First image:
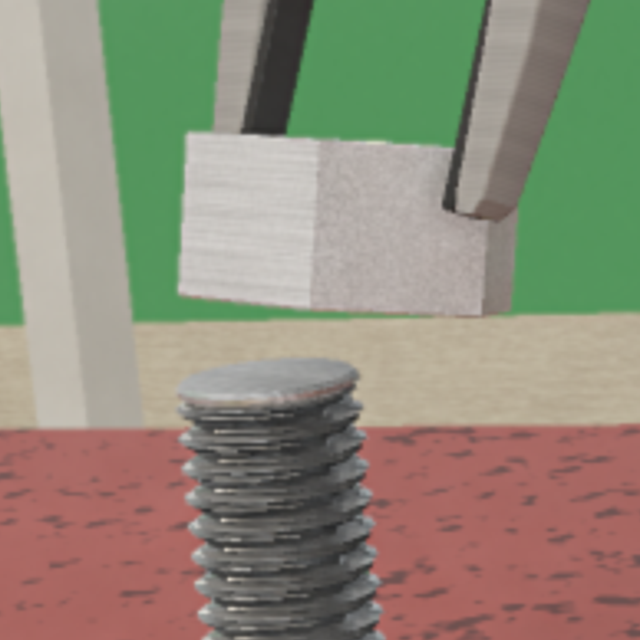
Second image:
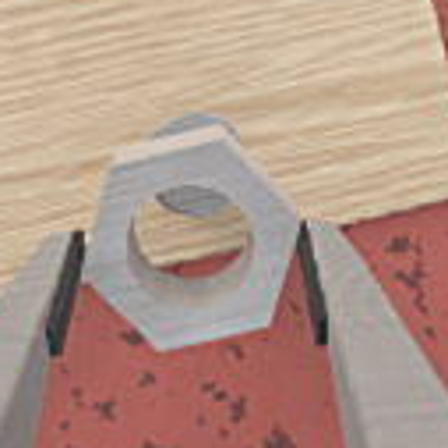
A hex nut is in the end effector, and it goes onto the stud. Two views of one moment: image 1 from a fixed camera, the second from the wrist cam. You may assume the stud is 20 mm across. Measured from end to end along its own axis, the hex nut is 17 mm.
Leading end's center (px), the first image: [346, 304]
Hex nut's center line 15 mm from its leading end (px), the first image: [356, 161]
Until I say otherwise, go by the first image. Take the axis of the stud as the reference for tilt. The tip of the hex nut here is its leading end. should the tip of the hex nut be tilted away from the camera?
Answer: yes
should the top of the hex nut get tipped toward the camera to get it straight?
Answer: yes
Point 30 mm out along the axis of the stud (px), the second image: [189, 160]
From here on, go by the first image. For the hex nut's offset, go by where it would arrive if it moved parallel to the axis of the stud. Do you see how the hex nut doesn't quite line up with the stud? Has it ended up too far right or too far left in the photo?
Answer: It's ended up too far right.
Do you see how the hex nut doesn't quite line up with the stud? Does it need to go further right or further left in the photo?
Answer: It needs to go further left.
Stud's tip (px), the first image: [266, 375]
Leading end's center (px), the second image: [191, 222]
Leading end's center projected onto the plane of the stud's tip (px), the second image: [192, 221]
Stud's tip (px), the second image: [194, 163]
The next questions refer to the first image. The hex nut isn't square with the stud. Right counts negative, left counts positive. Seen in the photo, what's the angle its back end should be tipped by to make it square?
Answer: 9.1°
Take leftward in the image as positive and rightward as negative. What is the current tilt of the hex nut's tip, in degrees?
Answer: 9.1°
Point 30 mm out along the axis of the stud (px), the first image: [237, 88]
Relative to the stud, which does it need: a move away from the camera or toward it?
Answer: toward
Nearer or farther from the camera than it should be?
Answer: farther
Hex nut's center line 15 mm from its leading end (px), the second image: [190, 245]
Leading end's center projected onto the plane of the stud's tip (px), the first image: [351, 357]
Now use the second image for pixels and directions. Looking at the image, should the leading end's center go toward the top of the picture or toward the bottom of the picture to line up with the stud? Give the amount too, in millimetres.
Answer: Up, 10.6 mm
